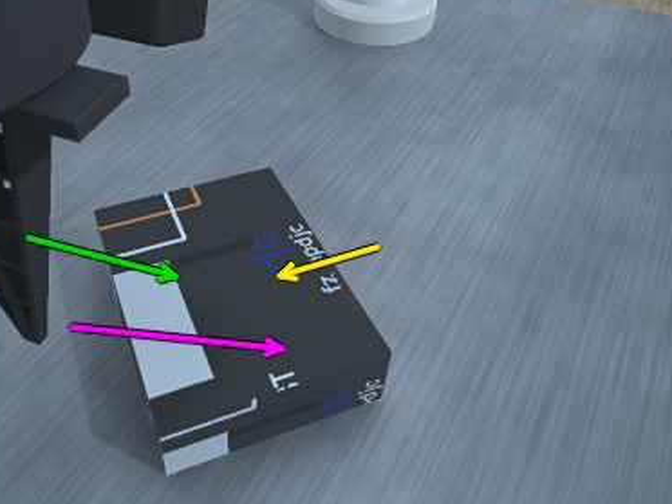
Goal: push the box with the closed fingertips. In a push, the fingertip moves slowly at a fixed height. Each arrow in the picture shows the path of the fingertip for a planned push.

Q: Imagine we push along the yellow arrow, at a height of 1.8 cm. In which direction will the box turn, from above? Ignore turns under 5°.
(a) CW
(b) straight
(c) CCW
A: b
